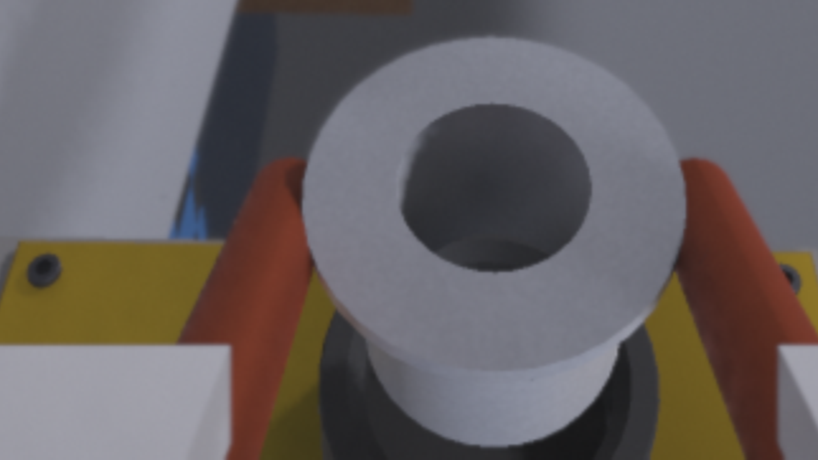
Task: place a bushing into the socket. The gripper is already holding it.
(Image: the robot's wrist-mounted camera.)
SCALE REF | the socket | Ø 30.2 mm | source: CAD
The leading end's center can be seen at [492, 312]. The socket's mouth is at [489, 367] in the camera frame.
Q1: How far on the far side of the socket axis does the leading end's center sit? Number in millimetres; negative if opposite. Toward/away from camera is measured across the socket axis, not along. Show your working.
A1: Leading end at [492, 312], socket at [489, 367]
Gap along the axis ≈ 12.2 mm
Pushed straight in, it lands at [487, 369]
Its miss has a component of 2.1 px closer to the camera
Scale that way ≈ 8.29 px/mm
Offset = 2.1 / 8.29 = 0.3 mm
So: -0.3
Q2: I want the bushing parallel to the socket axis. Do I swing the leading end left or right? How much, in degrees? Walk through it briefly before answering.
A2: Leading end at [492, 312]
20 mm back along its center line: [493, 204]
If it were straight, that would be at [500, 205]
The difference has a component of 6.8 px left
At about 9.51 px/mm, that's 6.8 / 9.51 = 0.7 mm
Its back end leans asin(0.7 / 20) = 2° that way, so its leading end points right
So: left, 2°
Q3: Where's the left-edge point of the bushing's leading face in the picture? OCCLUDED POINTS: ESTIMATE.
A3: [366, 302]
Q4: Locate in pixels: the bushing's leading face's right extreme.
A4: [620, 323]
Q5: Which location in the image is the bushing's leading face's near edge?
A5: [482, 445]
